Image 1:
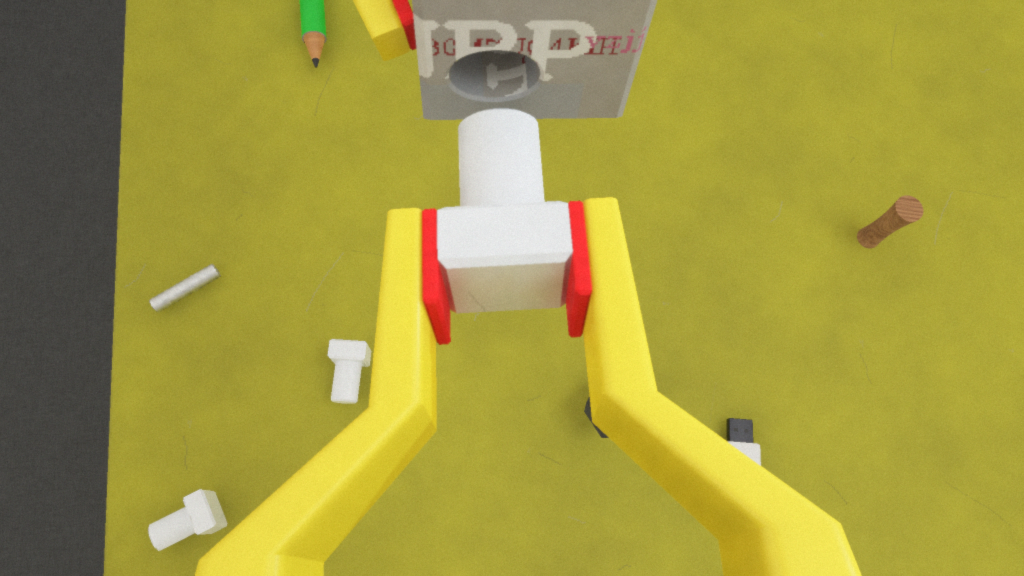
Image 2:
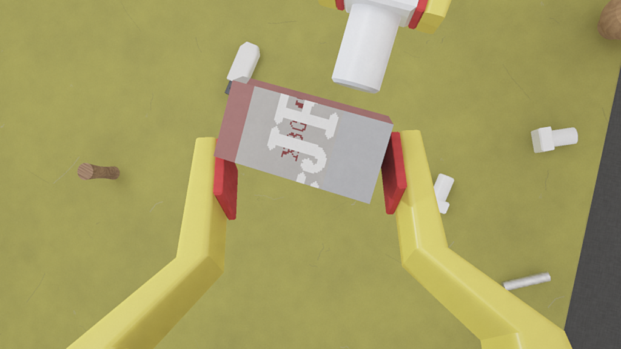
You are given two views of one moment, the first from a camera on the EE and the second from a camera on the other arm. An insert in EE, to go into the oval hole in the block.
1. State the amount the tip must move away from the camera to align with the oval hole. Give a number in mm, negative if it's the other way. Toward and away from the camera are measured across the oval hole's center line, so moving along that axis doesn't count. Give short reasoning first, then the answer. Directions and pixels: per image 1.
Image 1: tip at (497, 123), oval hole at (494, 77)
Image 2: tip at (354, 87), oval hole at (347, 109)
Let g be the gap along the axis, d the offset away from image 1's camera, and s the offset to the right in image 1
s ≈ 0.1 mm
In image 1 it looks 7.1 mm out along the axis: 0.76 g + 0.65 d = 7.1
In image 2 it looks 5.8 mm out along the axis: 1.0 g - 0.04 d = 5.8
Solving: g = 6.0 mm, d = 4.0 mm
=> -4.0

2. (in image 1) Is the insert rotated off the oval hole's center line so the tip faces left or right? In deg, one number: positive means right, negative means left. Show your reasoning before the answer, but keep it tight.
Tip at (497, 123)
20 mm back along its center line: (504, 233)
If it were straight, that would be at (504, 233)
The difference has a component of 0.0 px right
At about 6.73 px/mm, that's 0.0 / 6.73 = 0.0 mm
Its back end leans asin(0.0 / 20) = 0° that way
=> 0

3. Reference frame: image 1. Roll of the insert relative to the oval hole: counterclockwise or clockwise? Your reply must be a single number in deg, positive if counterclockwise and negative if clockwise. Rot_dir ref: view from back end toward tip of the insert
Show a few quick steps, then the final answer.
Across its tip, its midline runs from (463, 125) to (531, 121)
Matched to the oval hole, that would run from (463, 123) to (531, 123)
So it's rolled about 4° counterclockwise
=> 4
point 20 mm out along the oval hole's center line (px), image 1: (500, 185)
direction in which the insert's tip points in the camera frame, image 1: [-0.05, -0.91, 0.41]
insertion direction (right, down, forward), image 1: [-0.05, -0.91, 0.41]
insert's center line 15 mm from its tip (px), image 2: (371, 30)
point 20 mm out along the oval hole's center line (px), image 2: (370, 30)
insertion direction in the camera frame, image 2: [-0.27, 0.95, 0.12]
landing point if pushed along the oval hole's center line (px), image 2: (348, 110)
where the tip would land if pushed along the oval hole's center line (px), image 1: (496, 93)
